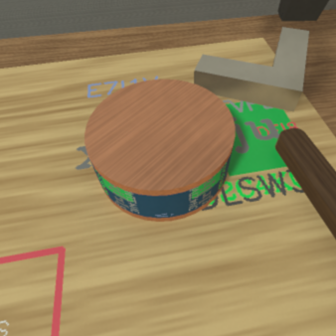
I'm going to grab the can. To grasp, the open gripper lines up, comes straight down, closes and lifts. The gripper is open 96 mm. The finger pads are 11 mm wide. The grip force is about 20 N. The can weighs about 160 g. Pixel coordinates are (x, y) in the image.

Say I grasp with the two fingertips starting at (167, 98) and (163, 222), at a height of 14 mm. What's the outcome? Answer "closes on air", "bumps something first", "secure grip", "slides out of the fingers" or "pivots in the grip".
secure grip
